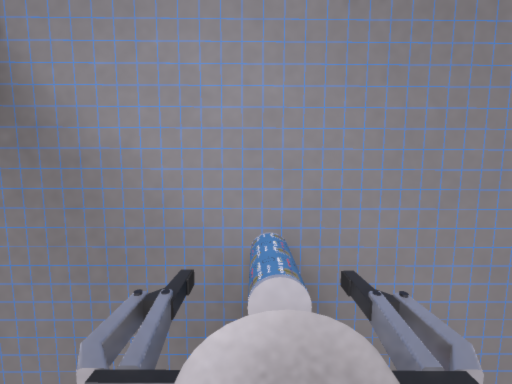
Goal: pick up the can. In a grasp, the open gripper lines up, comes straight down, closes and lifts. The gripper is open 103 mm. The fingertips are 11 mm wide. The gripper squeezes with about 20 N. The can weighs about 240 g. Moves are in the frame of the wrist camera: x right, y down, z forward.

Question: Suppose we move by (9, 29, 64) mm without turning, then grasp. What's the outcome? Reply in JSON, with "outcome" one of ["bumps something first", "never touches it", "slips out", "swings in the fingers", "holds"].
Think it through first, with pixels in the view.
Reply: Open fingertips: (221, 283) and (326, 284)
Their height above the table: 98 mm
Way in: clear.
The fingers overlap it by 36 mm from their tips.
Width at the pads: 52 mm
Once gripped, the pads press on it head-on.
Weight: about 240 g
Center of mass: (273, 272), 2 mm horizontally from the middle of where it's gripped
The pads can hold that.
Answer: {"outcome": "holds"}
